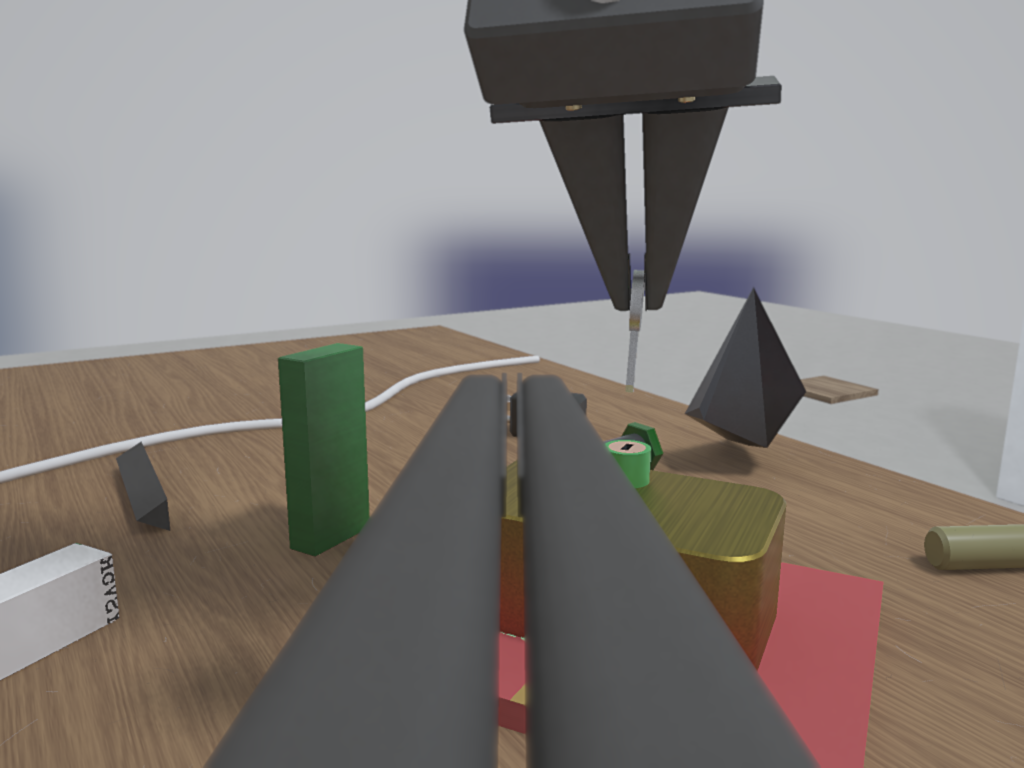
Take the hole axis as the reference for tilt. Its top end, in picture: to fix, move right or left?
left

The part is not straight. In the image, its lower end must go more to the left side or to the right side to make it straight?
right

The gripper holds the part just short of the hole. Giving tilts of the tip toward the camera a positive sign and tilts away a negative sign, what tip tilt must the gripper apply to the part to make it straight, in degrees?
-7°

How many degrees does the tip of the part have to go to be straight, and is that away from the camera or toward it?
7°, away from the camera
